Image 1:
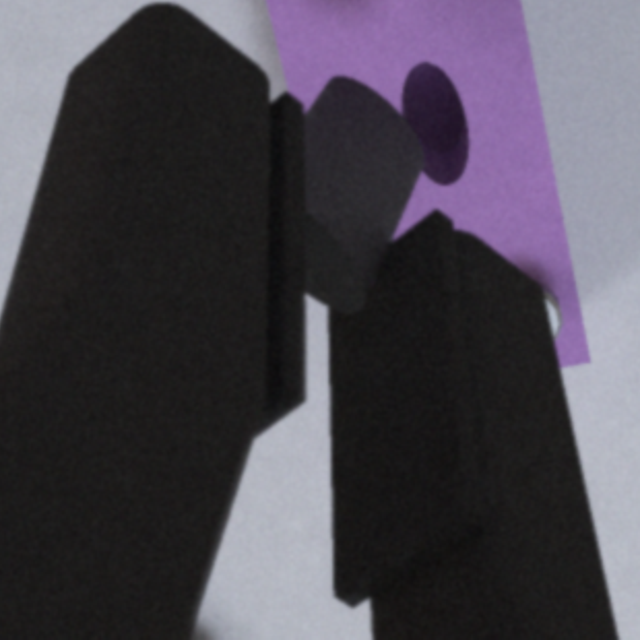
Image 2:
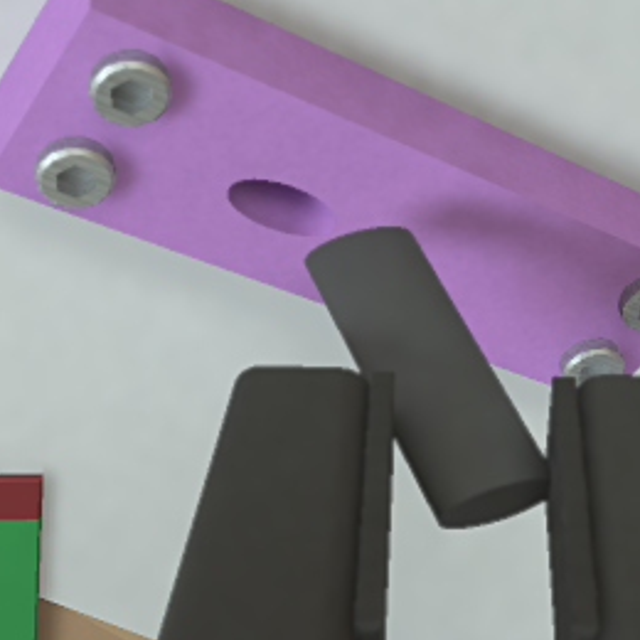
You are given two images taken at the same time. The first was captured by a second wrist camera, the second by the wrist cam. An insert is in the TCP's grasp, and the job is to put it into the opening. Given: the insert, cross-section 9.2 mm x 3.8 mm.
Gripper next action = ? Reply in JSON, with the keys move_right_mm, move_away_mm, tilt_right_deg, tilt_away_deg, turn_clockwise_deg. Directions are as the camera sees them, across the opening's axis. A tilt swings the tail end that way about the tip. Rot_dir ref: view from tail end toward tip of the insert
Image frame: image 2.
{"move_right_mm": -5.3, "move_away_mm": 0.4, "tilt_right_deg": -11, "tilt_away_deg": 0, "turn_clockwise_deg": 33}
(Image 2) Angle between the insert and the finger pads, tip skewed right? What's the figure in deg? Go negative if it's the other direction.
-23
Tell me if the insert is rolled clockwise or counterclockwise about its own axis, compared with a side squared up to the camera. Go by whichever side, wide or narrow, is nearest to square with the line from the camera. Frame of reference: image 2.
clockwise
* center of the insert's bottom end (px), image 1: (375, 125)
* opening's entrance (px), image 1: (435, 124)
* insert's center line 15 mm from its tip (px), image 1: (341, 185)
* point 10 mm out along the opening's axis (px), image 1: (440, 178)
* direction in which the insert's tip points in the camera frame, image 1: [0.17, -0.27, 0.95]
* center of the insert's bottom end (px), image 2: (358, 248)
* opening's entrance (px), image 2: (282, 208)
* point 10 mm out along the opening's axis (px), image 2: (298, 291)
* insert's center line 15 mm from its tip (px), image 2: (428, 375)
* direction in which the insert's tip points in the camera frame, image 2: [-0.39, -0.67, 0.63]
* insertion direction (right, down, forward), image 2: [-0.20, -0.72, 0.66]
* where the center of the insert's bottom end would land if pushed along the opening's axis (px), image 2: (345, 191)
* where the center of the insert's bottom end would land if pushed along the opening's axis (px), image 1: (374, 89)
